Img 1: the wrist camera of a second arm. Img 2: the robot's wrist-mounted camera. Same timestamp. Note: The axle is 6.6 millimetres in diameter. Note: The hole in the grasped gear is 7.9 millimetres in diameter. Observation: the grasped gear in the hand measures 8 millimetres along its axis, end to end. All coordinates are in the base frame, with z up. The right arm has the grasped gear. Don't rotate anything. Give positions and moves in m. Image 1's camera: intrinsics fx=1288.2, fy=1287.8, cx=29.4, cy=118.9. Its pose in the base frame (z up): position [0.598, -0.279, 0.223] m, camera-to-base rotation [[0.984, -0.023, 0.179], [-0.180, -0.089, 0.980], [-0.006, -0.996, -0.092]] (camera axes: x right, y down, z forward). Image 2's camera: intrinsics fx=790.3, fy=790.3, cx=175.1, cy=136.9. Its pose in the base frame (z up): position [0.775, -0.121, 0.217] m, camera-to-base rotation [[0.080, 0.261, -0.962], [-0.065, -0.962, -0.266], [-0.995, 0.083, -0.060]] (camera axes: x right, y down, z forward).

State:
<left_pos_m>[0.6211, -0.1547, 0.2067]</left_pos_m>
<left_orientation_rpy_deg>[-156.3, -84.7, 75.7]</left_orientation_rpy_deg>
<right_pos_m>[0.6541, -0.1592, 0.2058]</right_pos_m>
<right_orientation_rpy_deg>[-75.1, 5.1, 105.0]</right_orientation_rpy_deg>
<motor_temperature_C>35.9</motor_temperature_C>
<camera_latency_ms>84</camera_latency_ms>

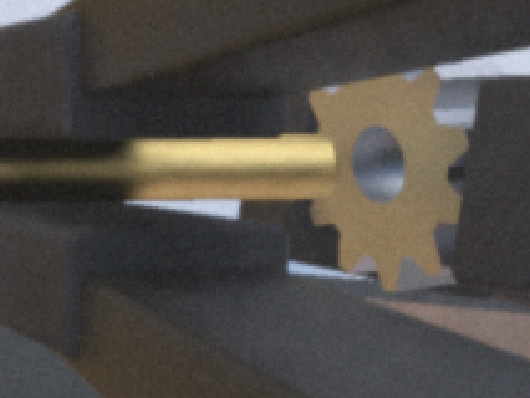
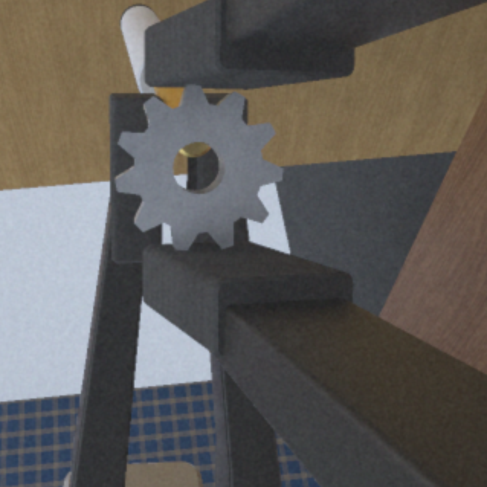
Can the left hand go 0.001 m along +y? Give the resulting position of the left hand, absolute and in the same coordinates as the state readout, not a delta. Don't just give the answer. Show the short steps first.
Now at [0.6211, -0.1547, 0.2067]
Move by [0.0000, 0.0010, 0.0000]
x: 0.6211 + 0.0000 = 0.6211
y: -0.1547 + 0.0010 = -0.1537
z: 0.2067 + 0.0000 = 0.2067
Final answer: [0.6211, -0.1537, 0.2067]
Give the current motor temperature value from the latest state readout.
35.9 C
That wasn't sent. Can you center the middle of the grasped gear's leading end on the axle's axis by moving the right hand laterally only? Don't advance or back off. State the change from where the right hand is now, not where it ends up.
[0.0000, 0.0034, -0.0006]
